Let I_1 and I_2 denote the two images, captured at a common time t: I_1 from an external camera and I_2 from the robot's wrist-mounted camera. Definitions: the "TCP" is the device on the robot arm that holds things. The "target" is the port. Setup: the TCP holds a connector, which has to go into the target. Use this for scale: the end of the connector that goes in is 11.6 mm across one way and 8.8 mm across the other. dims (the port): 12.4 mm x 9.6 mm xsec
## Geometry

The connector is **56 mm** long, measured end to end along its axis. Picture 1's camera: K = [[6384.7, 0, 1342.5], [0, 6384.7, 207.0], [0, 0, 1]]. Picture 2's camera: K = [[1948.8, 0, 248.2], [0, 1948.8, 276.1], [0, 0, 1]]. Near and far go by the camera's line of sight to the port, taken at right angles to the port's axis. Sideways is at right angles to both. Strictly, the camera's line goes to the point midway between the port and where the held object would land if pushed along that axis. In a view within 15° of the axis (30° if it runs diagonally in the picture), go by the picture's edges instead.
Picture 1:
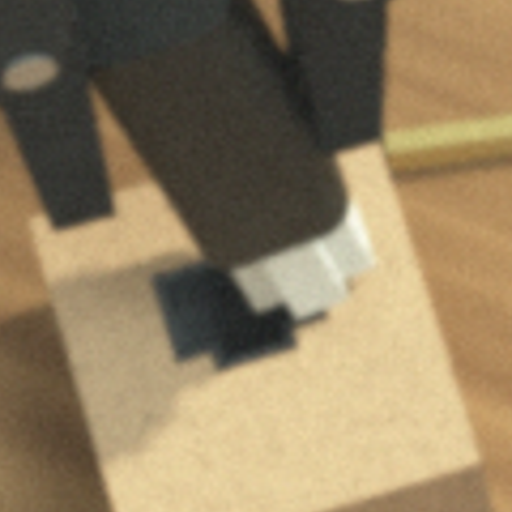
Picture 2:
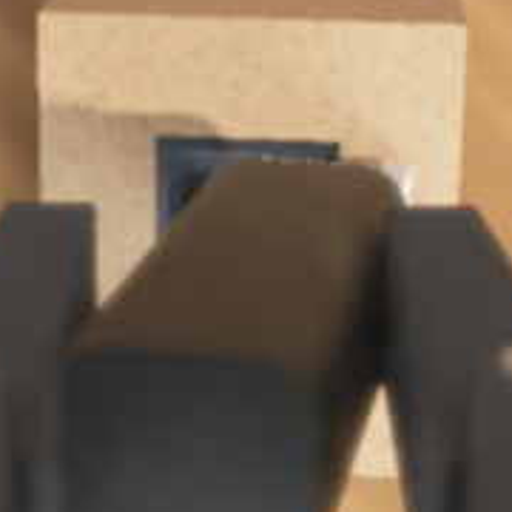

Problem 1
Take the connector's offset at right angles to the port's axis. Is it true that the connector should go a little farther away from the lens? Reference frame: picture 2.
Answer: Yes

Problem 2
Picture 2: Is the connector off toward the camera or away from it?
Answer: toward

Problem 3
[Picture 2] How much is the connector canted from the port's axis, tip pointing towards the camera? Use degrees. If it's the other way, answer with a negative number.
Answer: 0

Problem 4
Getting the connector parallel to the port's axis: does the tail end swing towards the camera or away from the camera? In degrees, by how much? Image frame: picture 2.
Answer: 0°

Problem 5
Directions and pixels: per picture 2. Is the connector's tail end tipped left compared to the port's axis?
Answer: yes

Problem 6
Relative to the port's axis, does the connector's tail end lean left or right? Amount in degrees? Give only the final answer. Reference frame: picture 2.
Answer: left, 7°
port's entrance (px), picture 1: (238, 296)
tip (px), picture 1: (307, 260)
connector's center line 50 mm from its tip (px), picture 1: (158, 16)
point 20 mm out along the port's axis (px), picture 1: (206, 200)
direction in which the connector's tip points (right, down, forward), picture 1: [0.11, 0.43, 0.90]
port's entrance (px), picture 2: (246, 196)
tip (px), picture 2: (335, 202)
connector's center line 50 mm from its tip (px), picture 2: (203, 434)
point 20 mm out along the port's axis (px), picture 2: (227, 275)
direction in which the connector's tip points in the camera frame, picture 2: [0.18, -0.28, 0.94]
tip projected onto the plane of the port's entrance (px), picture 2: (335, 195)
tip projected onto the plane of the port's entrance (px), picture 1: (310, 270)

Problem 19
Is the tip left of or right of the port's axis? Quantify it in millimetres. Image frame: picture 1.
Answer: right, 7.0 mm

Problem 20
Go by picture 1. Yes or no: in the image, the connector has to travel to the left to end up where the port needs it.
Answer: Yes

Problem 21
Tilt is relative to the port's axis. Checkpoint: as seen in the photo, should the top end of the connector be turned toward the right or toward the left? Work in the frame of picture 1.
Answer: right

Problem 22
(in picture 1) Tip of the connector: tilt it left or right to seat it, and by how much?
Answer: Left by 7°
